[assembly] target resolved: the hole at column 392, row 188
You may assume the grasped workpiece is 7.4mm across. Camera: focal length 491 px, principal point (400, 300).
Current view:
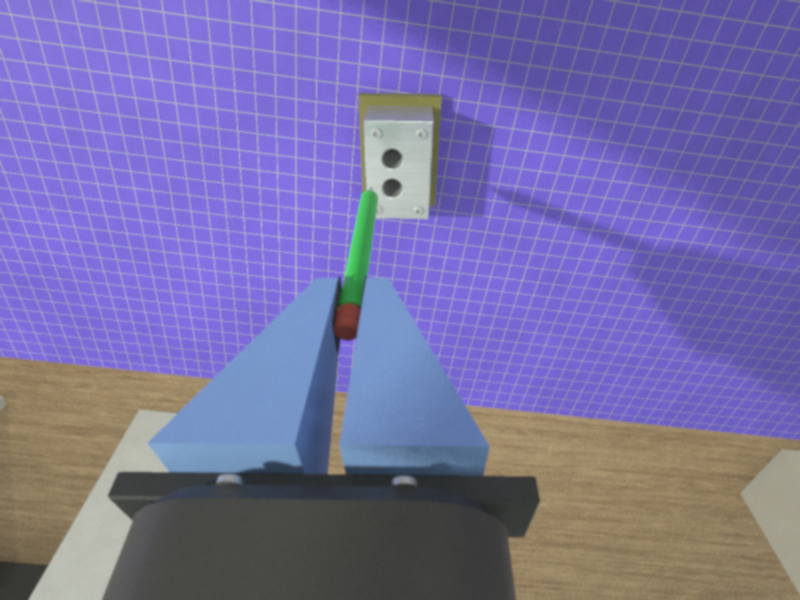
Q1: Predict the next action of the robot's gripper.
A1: Move the grasped workpiece 9.7 mm to the right and 10.7 mm away from the viewer. Then guide it straight in.
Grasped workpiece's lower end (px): (371, 187)
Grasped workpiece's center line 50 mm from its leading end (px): (361, 244)
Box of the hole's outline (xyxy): [382, 179, 402, 198]
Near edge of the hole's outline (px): (393, 179)
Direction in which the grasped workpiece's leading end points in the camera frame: [0.02, -0.59, 0.80]
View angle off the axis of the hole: 24 deg
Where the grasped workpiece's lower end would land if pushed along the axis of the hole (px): (375, 165)
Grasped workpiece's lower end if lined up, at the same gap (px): (390, 212)
